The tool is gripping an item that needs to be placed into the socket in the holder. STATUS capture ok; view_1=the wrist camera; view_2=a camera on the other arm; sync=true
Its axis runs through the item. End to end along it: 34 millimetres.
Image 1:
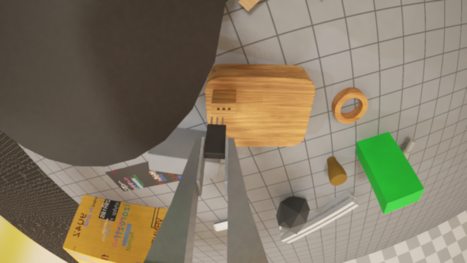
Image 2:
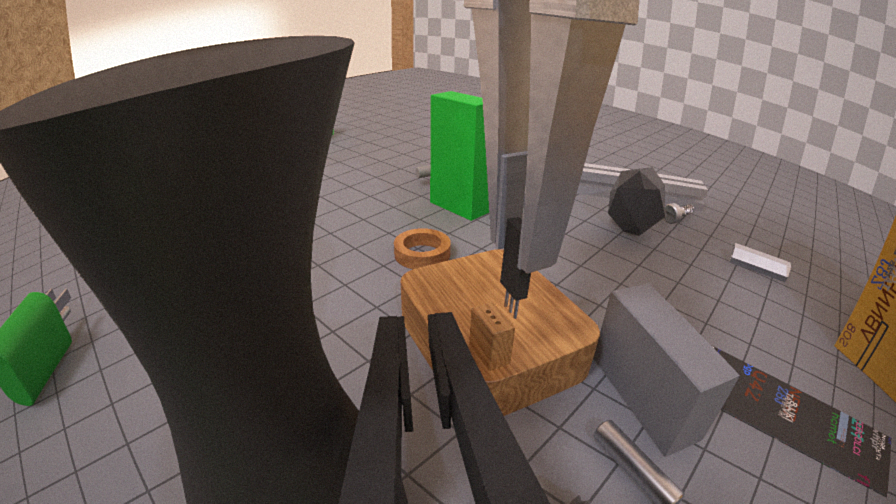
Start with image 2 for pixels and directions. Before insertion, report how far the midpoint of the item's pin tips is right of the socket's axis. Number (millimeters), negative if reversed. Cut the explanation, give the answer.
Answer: 5.9
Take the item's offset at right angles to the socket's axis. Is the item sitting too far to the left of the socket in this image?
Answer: No
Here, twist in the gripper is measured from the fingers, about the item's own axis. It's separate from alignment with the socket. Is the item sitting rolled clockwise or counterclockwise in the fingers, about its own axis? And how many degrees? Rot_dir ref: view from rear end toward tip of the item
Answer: clockwise, 4 degrees
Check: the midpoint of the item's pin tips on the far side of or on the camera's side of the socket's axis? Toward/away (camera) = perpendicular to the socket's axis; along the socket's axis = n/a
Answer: camera's side
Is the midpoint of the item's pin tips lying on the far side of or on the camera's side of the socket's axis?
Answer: camera's side
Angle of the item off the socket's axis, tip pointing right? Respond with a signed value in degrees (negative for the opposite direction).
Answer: -1
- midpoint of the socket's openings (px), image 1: (223, 109)
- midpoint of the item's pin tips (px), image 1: (217, 117)
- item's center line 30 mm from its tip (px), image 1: (215, 150)
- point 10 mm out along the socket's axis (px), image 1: (223, 118)
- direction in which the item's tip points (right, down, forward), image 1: [0.00, -0.64, 0.77]
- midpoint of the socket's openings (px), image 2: (493, 316)
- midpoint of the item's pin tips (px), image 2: (510, 311)
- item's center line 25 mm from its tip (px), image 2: (518, 250)
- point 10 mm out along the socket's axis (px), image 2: (495, 294)
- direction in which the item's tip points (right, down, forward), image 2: [-0.04, 0.86, 0.51]
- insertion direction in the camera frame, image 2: [-0.02, 0.86, 0.52]
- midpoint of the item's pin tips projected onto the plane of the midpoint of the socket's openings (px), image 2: (509, 320)
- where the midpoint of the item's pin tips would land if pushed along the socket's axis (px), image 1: (217, 114)
